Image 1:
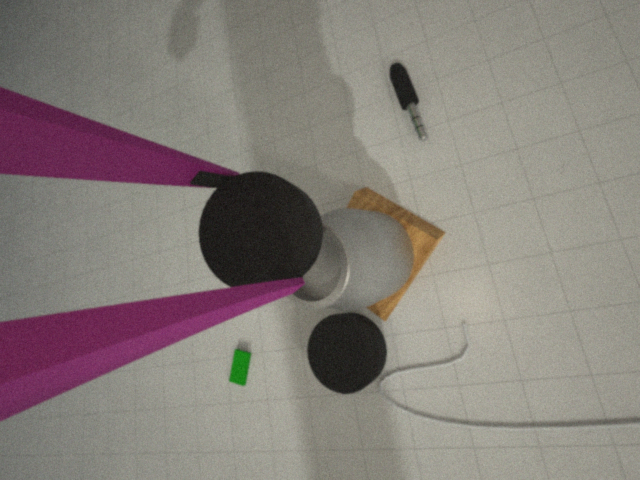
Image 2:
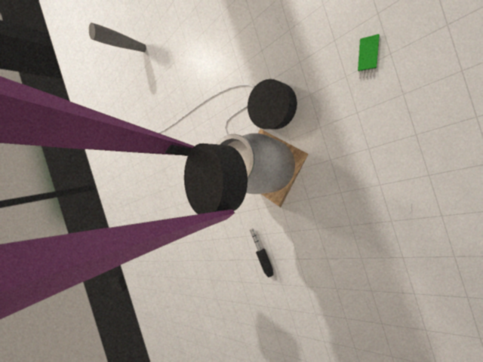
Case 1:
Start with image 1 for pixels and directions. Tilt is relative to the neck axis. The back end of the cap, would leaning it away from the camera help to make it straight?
Yes
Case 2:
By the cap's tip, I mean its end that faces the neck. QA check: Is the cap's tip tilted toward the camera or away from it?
The tip is tilted 18.1° away from the camera.
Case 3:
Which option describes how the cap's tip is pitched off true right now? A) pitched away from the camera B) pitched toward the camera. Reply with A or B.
A
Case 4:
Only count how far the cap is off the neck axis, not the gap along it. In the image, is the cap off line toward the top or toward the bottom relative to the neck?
Toward the top
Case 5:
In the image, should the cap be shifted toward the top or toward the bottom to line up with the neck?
Toward the bottom
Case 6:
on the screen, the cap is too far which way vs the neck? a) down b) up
b
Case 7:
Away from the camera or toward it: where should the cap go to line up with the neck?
Toward it
